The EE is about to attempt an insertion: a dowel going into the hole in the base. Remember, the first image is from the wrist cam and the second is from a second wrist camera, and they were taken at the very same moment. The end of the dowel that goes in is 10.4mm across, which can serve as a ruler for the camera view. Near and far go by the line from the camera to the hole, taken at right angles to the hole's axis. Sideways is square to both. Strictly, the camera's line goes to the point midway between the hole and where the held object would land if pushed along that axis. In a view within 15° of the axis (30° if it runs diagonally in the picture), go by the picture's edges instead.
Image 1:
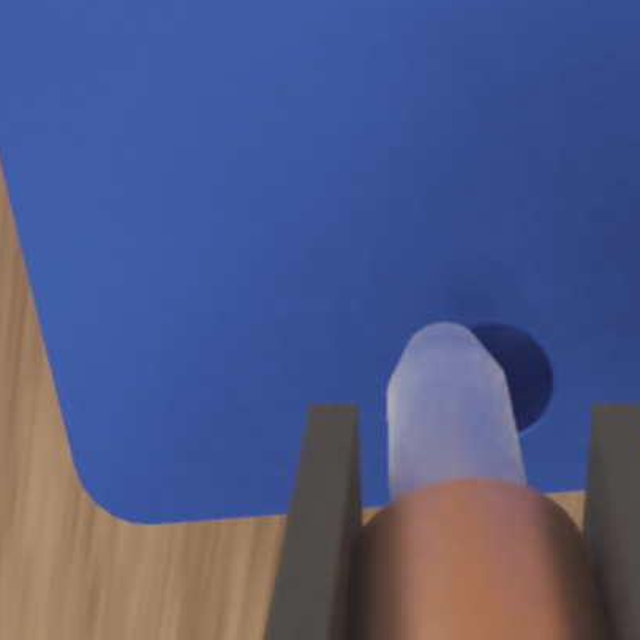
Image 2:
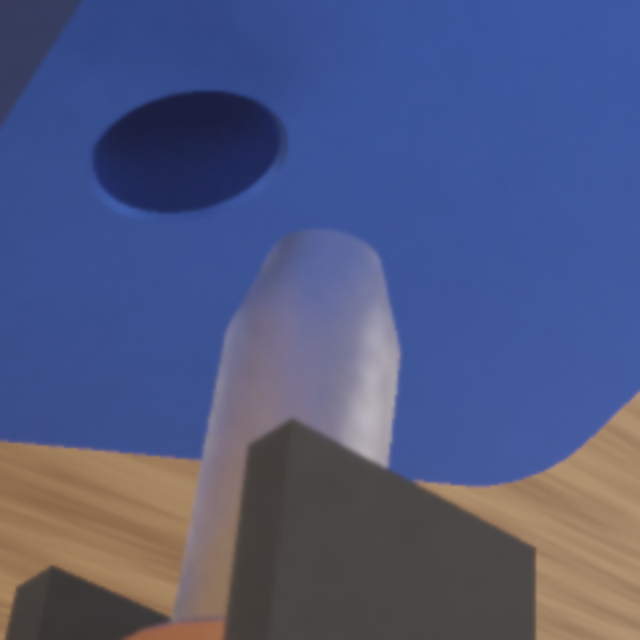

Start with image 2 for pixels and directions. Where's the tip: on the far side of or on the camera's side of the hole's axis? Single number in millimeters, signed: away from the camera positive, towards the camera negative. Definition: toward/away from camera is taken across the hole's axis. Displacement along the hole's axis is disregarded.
2
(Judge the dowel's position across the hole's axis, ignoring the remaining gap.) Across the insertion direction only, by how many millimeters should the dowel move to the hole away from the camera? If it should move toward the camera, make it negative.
-2 mm
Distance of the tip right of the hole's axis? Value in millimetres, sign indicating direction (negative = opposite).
7
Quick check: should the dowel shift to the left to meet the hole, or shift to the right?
It should shift to the left.
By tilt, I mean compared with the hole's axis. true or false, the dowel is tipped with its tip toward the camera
false
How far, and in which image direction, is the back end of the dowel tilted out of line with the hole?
19° to the left
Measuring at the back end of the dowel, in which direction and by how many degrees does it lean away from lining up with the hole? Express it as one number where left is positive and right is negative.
+19°
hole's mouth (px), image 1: x=493, y=382
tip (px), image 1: x=443, y=354
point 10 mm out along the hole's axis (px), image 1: x=481, y=420
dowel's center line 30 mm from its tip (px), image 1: x=470, y=601
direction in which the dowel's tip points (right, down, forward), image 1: [-0.07, -0.45, 0.89]
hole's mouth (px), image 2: x=189, y=158
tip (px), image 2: x=325, y=262
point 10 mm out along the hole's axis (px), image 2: x=216, y=284
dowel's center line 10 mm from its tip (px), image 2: x=304, y=402
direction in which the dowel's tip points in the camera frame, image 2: [0.05, -0.73, 0.68]
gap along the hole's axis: 9 mm
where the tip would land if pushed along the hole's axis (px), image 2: x=295, y=151
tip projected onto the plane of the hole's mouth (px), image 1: x=458, y=325
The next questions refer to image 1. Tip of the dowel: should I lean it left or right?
Right.
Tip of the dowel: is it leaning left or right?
Left.
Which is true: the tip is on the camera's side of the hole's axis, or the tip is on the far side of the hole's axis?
camera's side
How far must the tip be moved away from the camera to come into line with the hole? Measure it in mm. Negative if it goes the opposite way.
4
